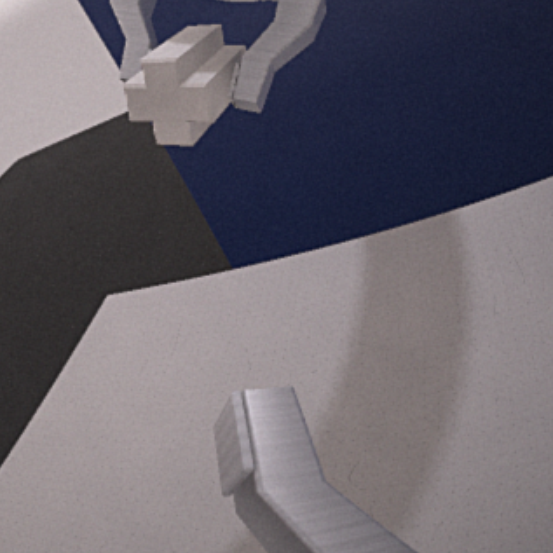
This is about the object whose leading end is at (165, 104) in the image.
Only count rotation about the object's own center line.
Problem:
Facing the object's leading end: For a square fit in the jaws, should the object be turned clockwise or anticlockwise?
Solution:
Clockwise

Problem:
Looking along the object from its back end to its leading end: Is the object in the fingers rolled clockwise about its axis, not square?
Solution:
Yes

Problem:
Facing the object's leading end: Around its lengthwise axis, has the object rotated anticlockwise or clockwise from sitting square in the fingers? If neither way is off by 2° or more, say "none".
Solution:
Anticlockwise
